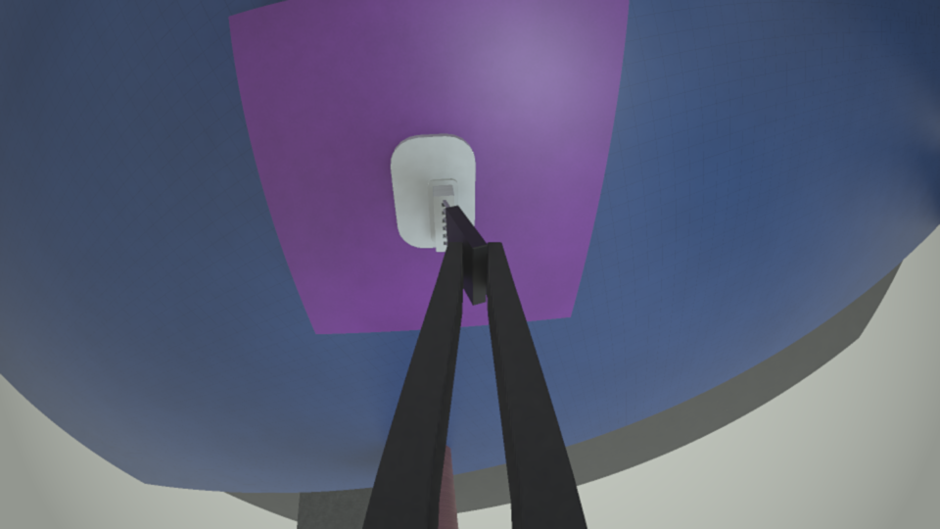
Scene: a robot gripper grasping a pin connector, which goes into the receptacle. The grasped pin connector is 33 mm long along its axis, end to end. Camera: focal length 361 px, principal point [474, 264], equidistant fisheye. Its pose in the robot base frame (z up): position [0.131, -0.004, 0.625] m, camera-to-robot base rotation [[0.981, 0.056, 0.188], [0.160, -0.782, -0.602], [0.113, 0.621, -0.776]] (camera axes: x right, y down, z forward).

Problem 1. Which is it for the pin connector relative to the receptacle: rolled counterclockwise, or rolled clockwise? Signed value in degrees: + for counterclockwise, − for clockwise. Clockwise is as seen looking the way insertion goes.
1
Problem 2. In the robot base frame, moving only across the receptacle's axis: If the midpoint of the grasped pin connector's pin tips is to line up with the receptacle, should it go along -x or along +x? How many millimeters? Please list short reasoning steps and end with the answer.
Move right ≈ -0.3 mm, along [0.98, 0.19, 0.00]
Move to the far side ≈ 5.8 mm, along [0.19, -0.98, 0.00]
x: -0.3 × 0.98 + 5.8 × 0.19 = 0.8 mm
Final answer: 0.8 mm +x
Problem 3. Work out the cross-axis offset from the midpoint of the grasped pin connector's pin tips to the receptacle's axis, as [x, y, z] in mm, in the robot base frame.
[0.8, -5.7, 0.0]
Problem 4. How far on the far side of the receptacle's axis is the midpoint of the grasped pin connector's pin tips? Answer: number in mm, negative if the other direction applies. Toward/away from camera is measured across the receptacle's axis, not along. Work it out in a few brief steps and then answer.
Leading end at [445, 222], receptacle at [444, 225]
Gap along the axis ≈ 7.5 mm
Pushed straight in, it lands at [444, 212]
Its miss has a component of 12.9 px to the near side
Scale that way ≈ 2.23 px/mm
Offset = 12.9 / 2.23 = 5.8 mm
Final answer: -5.8
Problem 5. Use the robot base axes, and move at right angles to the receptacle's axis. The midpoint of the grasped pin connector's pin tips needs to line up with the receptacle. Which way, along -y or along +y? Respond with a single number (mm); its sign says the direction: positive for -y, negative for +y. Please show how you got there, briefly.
Move right ≈ -0.3 mm, along [0.98, 0.19, 0.00]
Move to the far side ≈ 5.8 mm, along [0.19, -0.98, 0.00]
y: -0.3 × 0.19 + 5.8 × -0.98 = -5.7 mm
Final answer: 5.7
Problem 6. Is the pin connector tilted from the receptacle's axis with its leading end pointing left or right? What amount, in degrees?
15° left
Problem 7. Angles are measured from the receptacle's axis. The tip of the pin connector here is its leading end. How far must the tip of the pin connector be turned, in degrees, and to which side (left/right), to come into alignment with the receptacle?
15 degrees, right
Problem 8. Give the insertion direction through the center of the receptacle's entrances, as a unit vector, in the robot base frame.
[0.00, 0.00, -1.00]
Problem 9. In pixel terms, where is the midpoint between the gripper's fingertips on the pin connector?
[474, 260]
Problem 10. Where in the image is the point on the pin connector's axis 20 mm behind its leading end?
[464, 253]
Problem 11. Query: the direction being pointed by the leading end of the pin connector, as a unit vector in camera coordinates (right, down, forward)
[-0.37, -0.57, 0.73]
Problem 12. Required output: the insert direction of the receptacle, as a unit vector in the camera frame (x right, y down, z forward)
[-0.11, -0.62, 0.78]
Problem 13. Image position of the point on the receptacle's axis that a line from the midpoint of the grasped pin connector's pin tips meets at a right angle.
[445, 235]
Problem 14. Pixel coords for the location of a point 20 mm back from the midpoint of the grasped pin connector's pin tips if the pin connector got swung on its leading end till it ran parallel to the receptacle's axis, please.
[448, 255]
